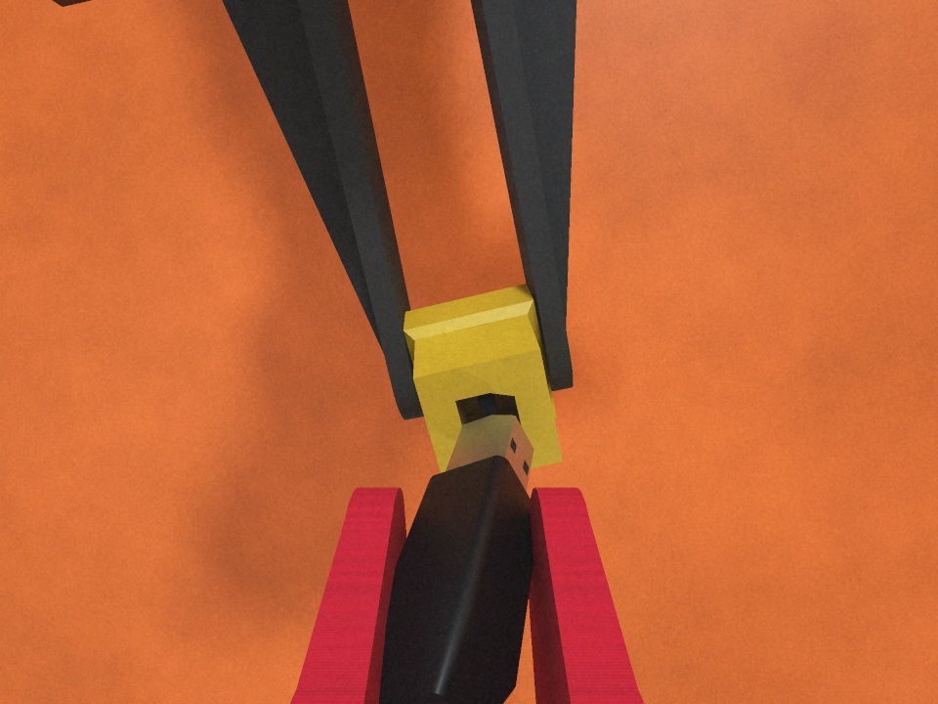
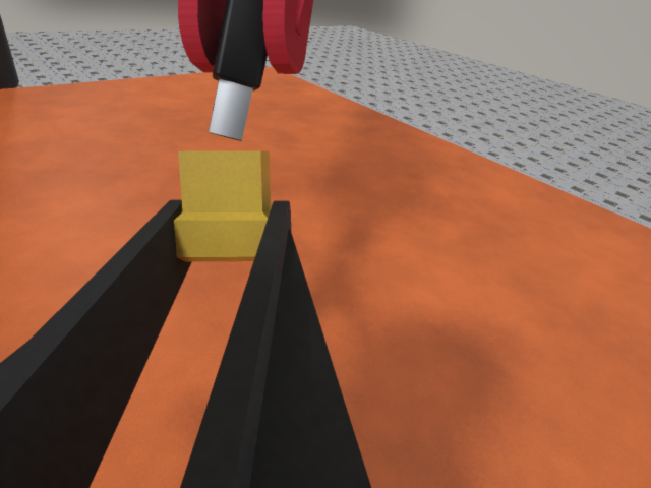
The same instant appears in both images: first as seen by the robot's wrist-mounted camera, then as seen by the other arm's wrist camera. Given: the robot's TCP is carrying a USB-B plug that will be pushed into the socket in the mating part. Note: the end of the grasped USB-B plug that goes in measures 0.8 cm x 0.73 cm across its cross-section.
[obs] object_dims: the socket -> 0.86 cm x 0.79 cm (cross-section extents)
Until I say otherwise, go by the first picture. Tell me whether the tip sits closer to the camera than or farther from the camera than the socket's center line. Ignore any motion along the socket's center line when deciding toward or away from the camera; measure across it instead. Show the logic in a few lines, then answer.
The first picture: tip at (500, 439), socket at (490, 421)
The second picture: tip at (224, 136), socket at (227, 151)
Let g be the gap along the axis, d the offset away from the first picture's camera, and s the offset to the right in the first picture
s ≈ 0.9 mm
In the first picture it looks 2.6 mm out along the axis: 0.5 g + 0.87 d - 0.01 s = 2.6
In the second picture it looks 3.3 mm out along the axis: 1.0 g = 3.3
Solving: g = 3.3 mm, d = 1.1 mm
Answer: Farther
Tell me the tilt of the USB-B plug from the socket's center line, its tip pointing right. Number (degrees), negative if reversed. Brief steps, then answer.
Tip at (500, 439)
30 mm back along its center line: (452, 620)
If it were straight, that would be at (532, 611)
The difference has a component of 81.1 px left
At about 10.82 px/mm, that's 81.1 / 10.82 = 7.5 mm
Its tail end leans asin(7.5 / 30) = 14° that way, so its tip points right
Answer: 14
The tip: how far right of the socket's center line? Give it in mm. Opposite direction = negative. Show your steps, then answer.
Tip at (500, 439), socket at (490, 421)
Gap along the axis ≈ 3.3 mm
Pushed straight in, it lands at (498, 427)
Its miss has a component of 6.4 px right
Scale that way ≈ 7.26 px/mm
Offset = 6.4 / 7.26 = 0.9 mm
Answer: 0.9
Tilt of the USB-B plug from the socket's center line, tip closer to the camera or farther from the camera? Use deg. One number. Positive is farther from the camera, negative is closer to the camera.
-1
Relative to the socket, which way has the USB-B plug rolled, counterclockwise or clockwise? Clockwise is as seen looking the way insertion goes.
Counterclockwise
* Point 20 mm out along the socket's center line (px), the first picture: (506, 512)
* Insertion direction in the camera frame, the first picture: [-0.05, -0.39, 0.92]
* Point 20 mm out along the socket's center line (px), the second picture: (223, 58)
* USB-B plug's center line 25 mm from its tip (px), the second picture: (247, 23)
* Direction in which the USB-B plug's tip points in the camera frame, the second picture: [-0.25, 0.95, 0.20]
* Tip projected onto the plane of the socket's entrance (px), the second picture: (225, 151)
